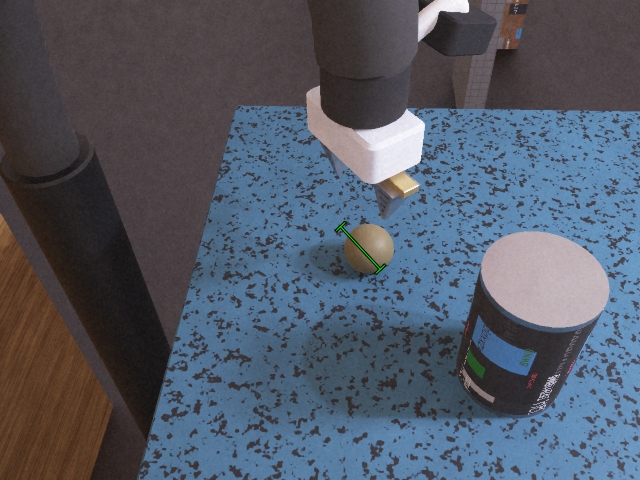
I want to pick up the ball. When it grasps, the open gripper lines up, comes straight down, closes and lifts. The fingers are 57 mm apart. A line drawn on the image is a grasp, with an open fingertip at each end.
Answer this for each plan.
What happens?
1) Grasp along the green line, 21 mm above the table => It's held firmly, and lifts cleanly.
